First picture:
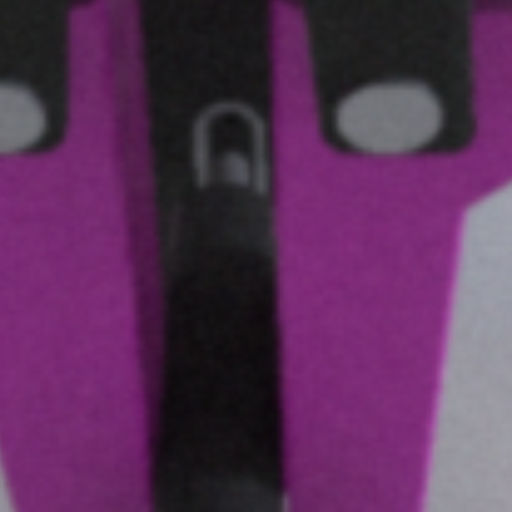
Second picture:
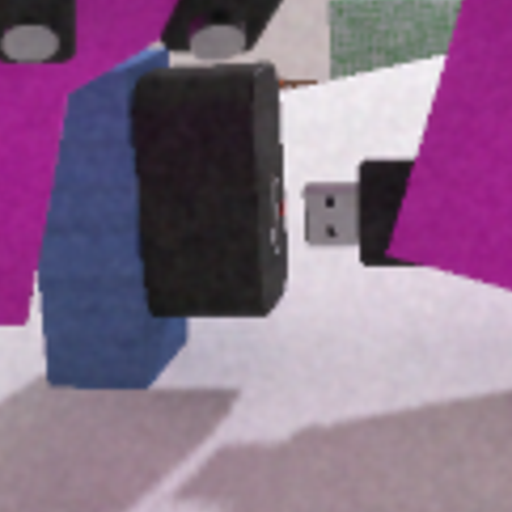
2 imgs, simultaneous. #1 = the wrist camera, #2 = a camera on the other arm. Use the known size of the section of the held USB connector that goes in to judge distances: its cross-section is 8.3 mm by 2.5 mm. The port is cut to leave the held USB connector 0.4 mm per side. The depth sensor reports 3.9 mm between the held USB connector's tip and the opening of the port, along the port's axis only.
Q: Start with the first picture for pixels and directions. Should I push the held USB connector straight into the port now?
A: Yes. It's lined up and straight, so guide it straight in.
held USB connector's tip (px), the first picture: [230, 206]
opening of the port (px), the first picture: [231, 170]
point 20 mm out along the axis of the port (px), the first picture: [226, 355]
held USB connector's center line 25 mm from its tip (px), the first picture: [222, 448]
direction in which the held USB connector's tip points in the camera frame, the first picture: [-0.07, -0.69, 0.72]
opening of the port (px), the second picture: [275, 214]
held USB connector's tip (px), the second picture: [305, 215]
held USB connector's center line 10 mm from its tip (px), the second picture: [385, 213]
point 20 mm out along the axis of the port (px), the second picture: [434, 210]
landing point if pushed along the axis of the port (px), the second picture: [275, 216]
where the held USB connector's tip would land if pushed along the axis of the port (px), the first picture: [231, 172]
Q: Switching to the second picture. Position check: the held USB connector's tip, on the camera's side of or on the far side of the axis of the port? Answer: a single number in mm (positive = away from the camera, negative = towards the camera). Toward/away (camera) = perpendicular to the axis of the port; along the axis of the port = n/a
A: 0.0
